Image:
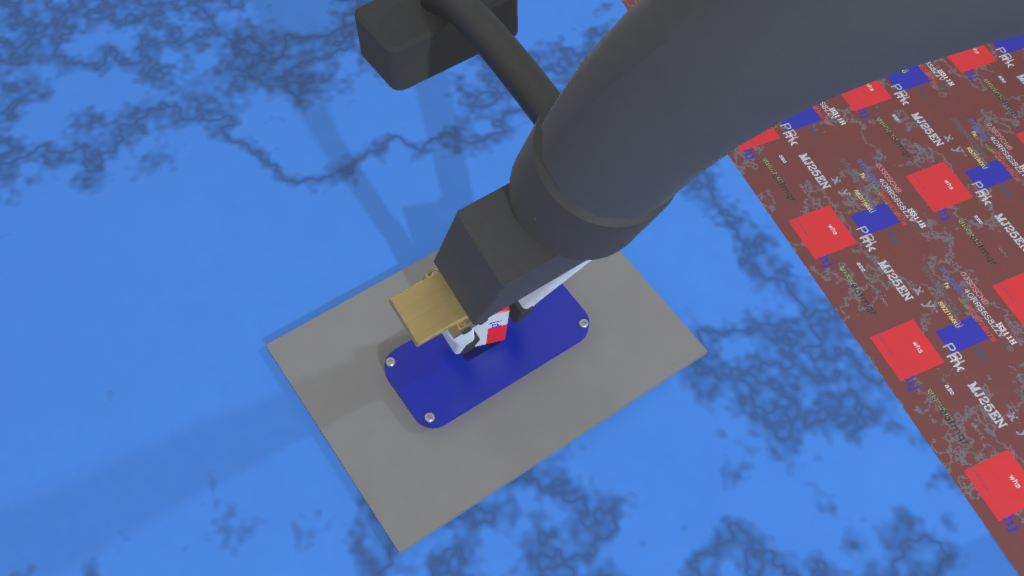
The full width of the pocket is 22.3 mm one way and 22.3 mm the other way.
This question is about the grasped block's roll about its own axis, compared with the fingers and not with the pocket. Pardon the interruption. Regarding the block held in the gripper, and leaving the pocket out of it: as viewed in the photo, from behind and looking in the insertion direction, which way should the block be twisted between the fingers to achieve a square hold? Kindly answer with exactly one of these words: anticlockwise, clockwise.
anticlockwise

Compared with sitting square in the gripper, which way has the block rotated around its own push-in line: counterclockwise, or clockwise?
It has rotated clockwise, by 18 degrees.

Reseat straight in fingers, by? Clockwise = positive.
-18°

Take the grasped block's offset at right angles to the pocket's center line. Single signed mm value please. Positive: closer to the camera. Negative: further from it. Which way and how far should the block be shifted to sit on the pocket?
3

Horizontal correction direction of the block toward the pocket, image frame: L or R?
L

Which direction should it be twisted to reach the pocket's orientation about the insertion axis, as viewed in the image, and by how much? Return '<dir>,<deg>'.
counterclockwise,18

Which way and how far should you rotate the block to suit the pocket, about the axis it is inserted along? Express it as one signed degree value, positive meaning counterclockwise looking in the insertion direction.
+18°

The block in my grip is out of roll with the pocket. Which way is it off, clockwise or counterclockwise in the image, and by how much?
Clockwise, by 18°.
